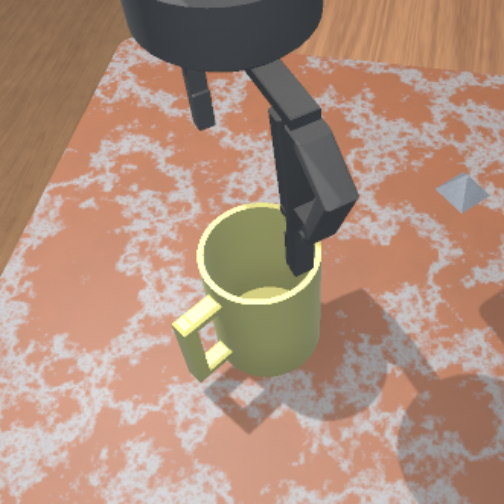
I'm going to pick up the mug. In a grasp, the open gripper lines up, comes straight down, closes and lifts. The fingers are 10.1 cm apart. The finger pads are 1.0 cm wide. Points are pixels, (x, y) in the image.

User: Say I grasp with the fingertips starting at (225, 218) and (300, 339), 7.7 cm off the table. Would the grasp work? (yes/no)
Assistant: yes
